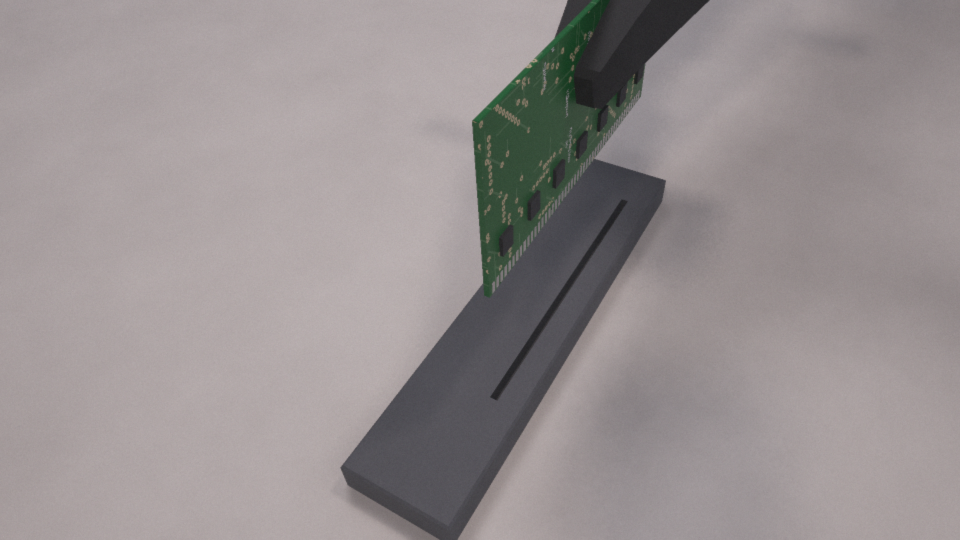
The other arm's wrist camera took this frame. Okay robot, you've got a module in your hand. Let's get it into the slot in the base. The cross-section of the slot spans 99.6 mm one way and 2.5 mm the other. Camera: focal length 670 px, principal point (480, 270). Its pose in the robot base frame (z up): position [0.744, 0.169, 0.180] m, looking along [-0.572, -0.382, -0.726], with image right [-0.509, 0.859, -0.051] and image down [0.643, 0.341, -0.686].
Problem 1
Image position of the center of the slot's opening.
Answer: (567, 286)

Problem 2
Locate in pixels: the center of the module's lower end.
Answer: (573, 182)

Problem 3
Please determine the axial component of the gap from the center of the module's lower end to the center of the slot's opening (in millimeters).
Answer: 45.2 mm

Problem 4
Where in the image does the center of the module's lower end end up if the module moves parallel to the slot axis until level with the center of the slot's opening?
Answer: (567, 287)

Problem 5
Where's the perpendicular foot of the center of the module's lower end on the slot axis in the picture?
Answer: (574, 181)

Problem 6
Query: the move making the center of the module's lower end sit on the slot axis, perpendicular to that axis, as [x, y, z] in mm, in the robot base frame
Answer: [-0.4, 0.0, 0.0]

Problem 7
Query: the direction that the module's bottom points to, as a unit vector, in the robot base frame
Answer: [0.00, 0.00, -1.00]

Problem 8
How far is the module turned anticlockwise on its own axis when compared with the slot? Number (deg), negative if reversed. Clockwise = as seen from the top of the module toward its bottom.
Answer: 0

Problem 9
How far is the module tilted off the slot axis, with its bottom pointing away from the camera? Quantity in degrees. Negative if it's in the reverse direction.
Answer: 0
